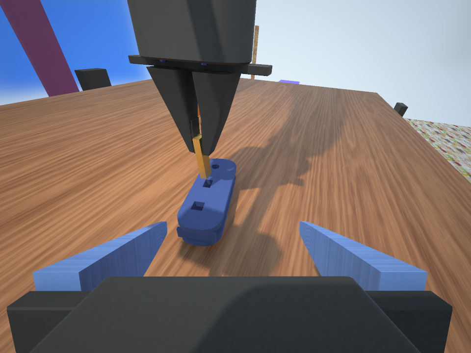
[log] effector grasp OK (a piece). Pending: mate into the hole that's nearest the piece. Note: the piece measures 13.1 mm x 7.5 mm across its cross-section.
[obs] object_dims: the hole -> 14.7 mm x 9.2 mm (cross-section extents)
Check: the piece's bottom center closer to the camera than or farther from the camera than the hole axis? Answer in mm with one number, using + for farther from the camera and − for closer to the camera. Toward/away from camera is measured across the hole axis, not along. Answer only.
-1.2
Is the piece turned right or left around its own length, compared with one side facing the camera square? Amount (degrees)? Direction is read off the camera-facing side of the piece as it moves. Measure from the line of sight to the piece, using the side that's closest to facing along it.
Unclear from this view: probably between 59° left and 24° left. I'd look again from closer, or from another side.
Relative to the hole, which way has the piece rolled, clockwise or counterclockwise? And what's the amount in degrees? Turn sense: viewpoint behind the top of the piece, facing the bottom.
Hard to tell from this view: somewhere between 41° clockwise and 6° clockwise. A closer look or another angle would help.
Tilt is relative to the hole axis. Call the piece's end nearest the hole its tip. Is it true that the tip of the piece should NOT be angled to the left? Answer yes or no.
no
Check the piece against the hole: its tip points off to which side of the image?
Right
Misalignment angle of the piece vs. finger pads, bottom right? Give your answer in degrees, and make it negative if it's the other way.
+5
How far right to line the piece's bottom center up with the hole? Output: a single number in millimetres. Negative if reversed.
+1.2
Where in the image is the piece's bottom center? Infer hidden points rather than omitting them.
(206, 175)
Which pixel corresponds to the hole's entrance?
(207, 183)
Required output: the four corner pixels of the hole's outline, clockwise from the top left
(205, 179), (213, 180), (209, 187), (202, 186)
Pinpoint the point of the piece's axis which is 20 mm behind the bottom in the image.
(203, 160)
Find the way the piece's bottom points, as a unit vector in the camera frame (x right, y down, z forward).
[0.06, 0.81, 0.59]
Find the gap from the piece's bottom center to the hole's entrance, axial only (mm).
12.8
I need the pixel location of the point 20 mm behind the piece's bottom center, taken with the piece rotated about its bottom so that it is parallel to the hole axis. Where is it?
(205, 160)
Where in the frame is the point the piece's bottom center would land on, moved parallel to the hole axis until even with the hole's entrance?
(206, 184)
